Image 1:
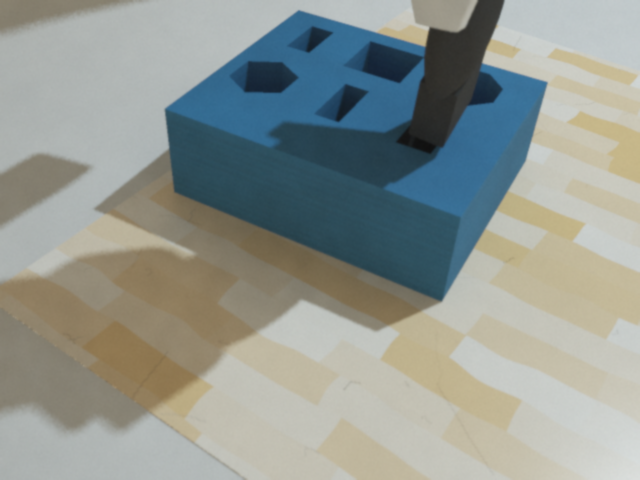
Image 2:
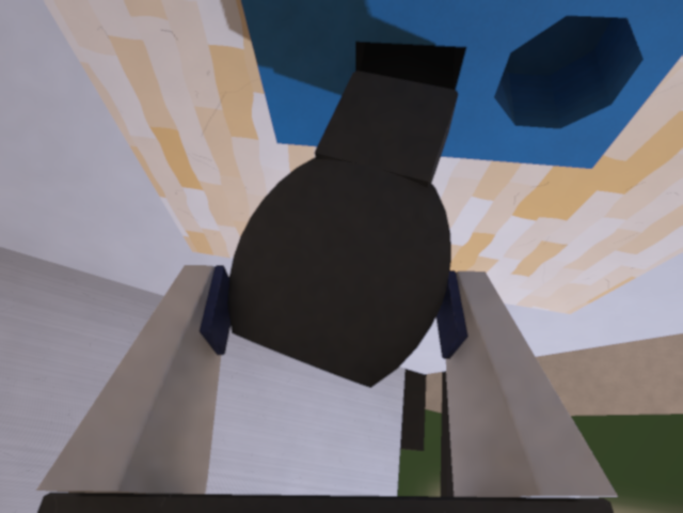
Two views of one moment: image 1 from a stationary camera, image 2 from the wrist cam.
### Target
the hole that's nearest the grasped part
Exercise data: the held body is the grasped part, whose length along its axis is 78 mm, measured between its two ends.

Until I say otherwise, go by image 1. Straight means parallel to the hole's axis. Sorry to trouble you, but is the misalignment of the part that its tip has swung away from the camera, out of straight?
Yes
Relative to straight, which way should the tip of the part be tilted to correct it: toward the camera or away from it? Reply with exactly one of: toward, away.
toward
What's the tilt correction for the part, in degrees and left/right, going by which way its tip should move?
3° right
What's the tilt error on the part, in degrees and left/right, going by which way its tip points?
3° left
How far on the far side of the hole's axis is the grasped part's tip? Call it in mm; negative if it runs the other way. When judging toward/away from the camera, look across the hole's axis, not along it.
-1
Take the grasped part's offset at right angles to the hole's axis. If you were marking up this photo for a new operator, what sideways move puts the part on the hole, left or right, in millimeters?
Left, 4 mm
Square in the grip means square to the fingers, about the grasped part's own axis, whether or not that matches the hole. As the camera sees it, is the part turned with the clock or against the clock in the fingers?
against
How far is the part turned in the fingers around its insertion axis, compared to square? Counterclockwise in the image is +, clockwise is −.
7°
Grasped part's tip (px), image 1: [439, 118]
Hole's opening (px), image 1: [427, 130]
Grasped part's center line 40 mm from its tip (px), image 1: [459, 43]
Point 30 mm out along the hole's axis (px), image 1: [437, 66]
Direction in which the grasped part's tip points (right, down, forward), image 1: [-0.05, 0.54, 0.84]
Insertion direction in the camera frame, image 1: [-0.04, 0.74, 0.67]
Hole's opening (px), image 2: [407, 70]
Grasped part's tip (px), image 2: [403, 100]
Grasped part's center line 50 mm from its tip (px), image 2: [343, 249]
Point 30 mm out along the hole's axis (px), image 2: [399, 144]
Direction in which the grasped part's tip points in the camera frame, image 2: [0.35, -0.87, 0.33]
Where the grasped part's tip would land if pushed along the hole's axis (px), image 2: [405, 84]
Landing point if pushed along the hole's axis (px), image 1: [437, 133]
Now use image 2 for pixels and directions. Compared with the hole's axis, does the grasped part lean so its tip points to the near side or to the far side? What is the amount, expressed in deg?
Near side, 7°
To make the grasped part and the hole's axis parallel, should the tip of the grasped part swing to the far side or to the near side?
Far side
